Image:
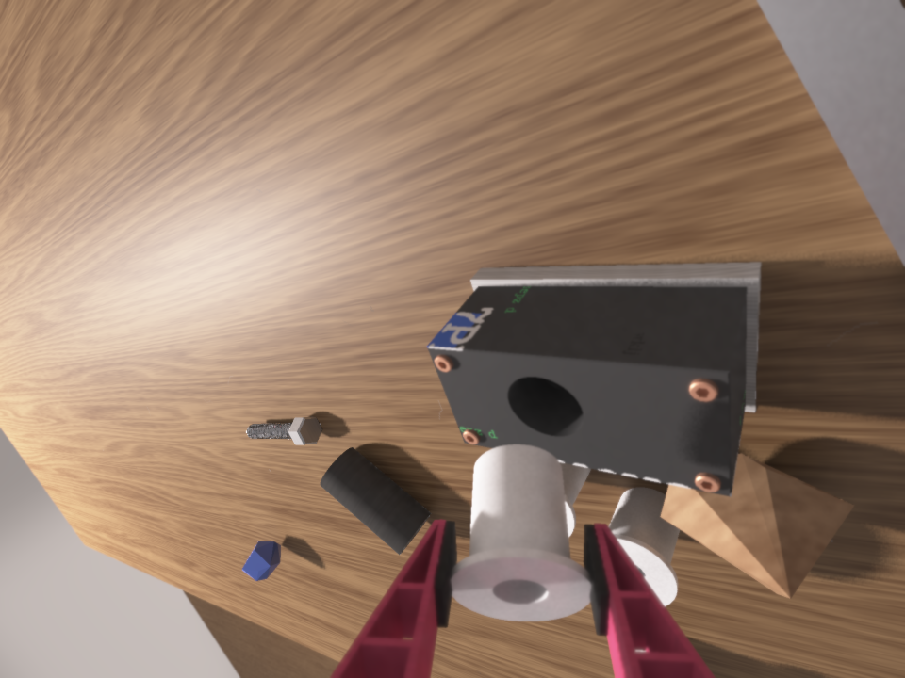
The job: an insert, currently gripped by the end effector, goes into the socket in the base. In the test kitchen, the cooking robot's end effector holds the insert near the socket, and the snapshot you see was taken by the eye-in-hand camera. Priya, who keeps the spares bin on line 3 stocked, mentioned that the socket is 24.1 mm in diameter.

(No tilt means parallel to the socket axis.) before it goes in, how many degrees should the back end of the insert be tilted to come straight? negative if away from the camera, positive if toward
-6.5°
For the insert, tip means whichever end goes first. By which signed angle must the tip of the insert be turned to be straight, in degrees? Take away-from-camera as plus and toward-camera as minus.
-6.5°
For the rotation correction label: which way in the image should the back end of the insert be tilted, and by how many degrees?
Left, 23.2°
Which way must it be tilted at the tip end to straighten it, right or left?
right
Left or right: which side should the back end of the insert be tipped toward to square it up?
Left
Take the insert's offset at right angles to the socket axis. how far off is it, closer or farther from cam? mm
farther, 1.2 mm
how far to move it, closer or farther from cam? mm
closer, 1.2 mm
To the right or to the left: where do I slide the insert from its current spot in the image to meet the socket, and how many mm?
To the left, 1.9 mm
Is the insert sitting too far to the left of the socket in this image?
No
